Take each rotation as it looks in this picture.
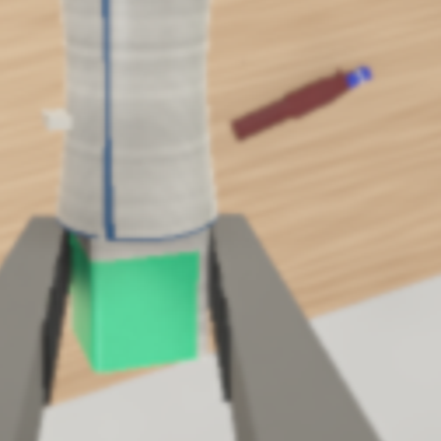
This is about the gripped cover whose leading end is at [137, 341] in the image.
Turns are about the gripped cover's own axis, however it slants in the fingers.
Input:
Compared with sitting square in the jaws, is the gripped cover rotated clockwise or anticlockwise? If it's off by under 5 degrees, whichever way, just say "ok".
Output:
anticlockwise
